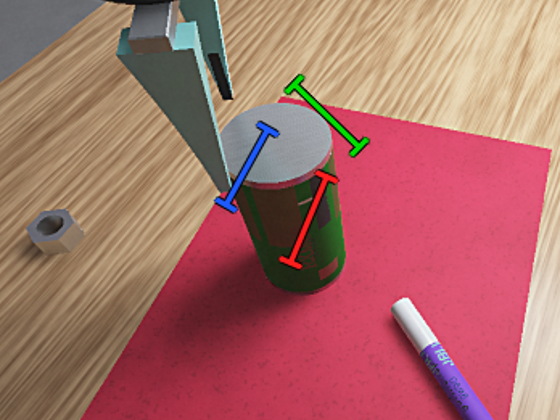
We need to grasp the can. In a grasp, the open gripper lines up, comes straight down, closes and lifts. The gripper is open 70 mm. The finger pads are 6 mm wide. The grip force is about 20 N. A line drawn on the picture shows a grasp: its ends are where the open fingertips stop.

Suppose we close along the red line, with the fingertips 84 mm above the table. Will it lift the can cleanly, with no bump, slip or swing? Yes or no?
No
